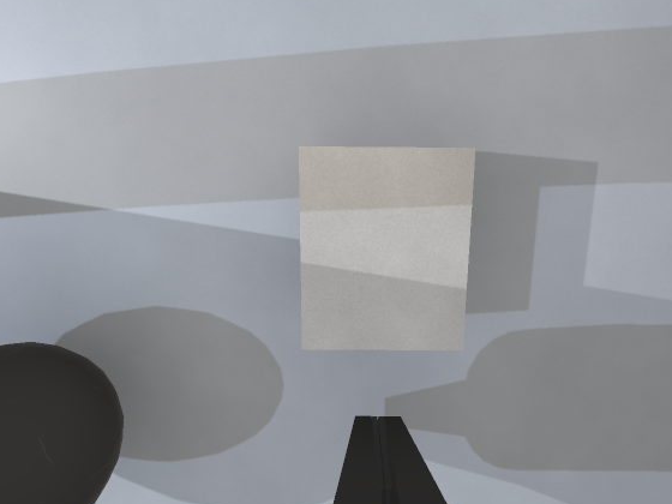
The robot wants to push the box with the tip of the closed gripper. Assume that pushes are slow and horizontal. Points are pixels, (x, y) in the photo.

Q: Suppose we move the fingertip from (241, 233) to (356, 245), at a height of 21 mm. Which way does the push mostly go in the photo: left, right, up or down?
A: right

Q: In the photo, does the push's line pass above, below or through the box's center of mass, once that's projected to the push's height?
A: Through it

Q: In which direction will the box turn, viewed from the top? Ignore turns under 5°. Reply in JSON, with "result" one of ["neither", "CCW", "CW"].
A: {"result": "neither"}
